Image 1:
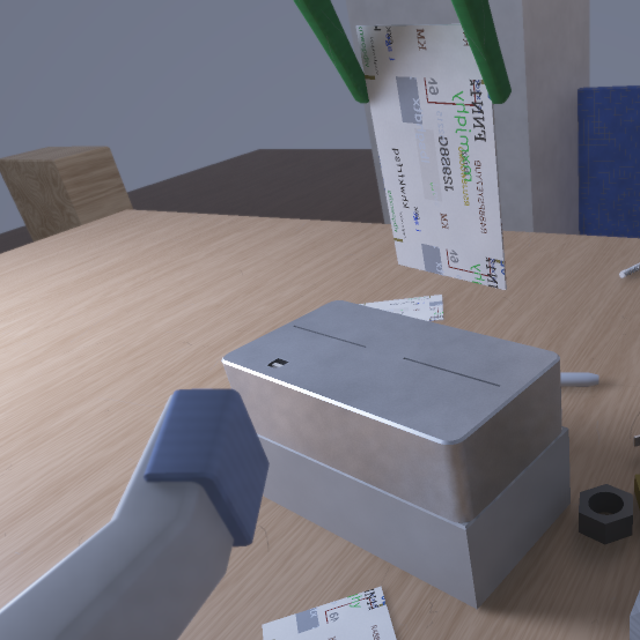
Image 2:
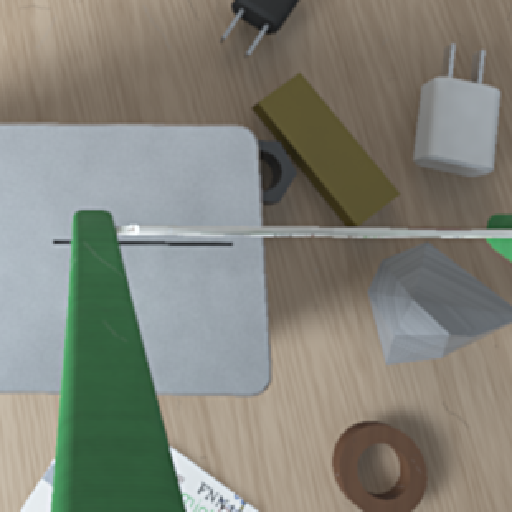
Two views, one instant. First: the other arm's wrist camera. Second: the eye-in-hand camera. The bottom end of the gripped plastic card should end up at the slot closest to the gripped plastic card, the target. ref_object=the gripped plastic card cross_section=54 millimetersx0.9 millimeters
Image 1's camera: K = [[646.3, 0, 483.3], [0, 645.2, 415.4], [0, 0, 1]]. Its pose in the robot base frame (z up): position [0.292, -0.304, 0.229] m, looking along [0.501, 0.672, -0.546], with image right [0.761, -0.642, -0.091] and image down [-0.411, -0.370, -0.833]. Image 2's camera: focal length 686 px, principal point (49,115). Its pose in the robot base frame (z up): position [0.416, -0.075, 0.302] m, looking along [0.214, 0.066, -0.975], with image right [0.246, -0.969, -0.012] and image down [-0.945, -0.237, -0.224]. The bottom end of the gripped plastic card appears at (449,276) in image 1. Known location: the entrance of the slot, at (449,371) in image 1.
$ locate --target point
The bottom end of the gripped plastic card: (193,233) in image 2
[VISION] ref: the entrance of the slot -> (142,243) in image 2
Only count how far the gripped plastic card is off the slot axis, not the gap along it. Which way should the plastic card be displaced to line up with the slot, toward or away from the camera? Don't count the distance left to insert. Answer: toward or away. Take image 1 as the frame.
away

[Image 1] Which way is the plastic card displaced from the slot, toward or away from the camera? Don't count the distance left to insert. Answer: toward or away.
toward

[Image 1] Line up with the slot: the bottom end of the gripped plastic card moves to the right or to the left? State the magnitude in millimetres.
5.4 mm left

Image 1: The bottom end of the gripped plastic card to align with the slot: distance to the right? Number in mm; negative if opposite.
-5.4

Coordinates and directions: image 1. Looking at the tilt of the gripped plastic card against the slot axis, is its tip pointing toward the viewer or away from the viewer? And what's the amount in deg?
4° away

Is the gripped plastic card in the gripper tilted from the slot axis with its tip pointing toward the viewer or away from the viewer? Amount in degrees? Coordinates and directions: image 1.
4° away

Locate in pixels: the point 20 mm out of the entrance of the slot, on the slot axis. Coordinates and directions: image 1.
(443,329)

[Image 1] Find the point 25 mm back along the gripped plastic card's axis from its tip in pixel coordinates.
(441,214)

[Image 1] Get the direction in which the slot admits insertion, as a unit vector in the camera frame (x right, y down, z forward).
[0.09, 0.83, 0.55]

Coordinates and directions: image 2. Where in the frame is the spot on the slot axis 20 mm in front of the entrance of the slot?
(151,240)

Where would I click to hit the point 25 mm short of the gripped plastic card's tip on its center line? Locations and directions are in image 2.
(222,233)

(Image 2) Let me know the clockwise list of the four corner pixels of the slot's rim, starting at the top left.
(56,240), (229,242), (229,246), (56,244)

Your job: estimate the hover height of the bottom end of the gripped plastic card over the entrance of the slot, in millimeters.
44.5

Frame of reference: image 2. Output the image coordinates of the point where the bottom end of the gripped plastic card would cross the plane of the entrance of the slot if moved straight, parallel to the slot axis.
(164,241)

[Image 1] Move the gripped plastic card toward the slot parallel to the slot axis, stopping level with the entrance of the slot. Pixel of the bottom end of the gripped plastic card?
(462,374)
